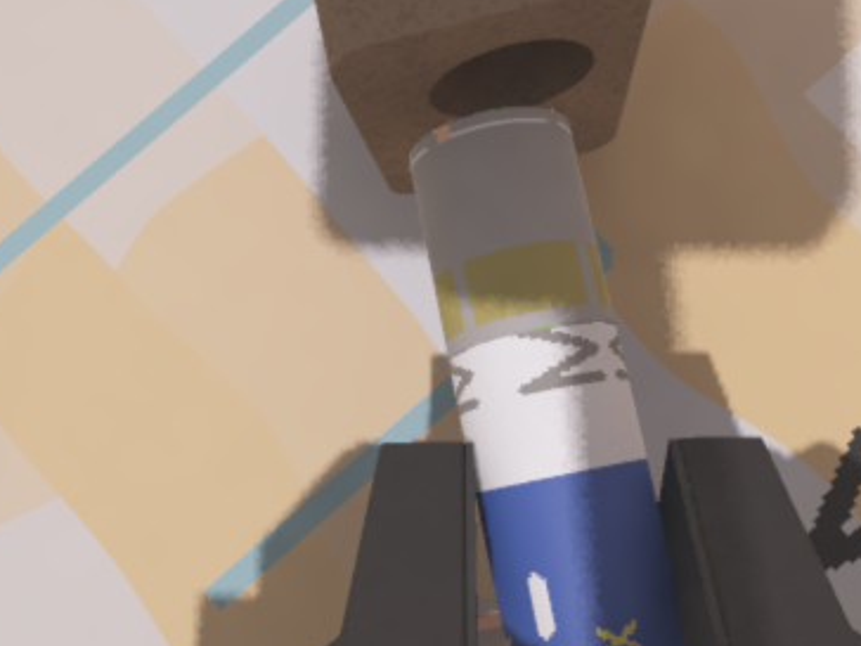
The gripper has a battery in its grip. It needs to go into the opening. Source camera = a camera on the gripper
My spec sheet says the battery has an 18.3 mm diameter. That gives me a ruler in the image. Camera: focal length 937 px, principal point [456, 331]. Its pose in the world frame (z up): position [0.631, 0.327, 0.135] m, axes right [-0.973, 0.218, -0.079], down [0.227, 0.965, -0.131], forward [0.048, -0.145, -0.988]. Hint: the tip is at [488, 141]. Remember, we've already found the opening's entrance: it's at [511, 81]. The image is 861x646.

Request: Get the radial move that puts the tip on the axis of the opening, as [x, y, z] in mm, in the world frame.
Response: [-4.1, 0.0, 0.2]
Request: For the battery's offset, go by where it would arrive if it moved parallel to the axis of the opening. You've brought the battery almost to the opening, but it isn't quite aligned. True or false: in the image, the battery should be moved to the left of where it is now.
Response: False
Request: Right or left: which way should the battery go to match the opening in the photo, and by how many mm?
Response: Right, 4 mm
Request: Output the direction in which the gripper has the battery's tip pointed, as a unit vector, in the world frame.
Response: [-0.02, -1.00, -0.04]
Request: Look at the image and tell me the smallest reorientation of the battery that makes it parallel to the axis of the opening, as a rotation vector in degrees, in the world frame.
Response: [-2, 0, 1]
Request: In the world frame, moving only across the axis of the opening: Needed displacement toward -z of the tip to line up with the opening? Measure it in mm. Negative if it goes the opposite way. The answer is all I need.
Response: 0
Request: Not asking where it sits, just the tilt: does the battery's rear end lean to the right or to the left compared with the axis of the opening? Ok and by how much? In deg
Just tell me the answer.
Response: Left, 1.1 degrees
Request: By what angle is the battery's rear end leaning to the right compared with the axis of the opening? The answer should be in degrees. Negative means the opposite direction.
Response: -1.1
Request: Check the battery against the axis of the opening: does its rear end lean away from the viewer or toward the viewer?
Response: Toward
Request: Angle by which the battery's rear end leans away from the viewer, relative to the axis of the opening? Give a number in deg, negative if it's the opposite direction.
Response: -2.1
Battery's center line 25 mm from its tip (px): [534, 357]
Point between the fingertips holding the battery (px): [568, 477]
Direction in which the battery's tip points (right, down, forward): [-0.19, -0.96, 0.18]
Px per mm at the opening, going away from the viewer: 3.4
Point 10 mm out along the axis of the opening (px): [531, 164]
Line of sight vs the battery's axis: 68.8 degrees
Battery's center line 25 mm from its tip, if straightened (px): [539, 357]
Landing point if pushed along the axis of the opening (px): [476, 90]
